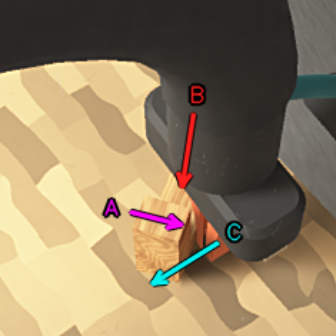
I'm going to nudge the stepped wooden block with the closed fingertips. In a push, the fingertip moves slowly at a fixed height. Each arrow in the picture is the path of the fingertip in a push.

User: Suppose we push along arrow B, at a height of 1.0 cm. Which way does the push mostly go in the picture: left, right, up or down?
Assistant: down

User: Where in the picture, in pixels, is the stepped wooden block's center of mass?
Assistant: (170, 227)

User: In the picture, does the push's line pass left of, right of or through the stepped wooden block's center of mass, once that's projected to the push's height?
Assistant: Through it

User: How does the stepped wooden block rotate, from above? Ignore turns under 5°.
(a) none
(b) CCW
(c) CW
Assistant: a
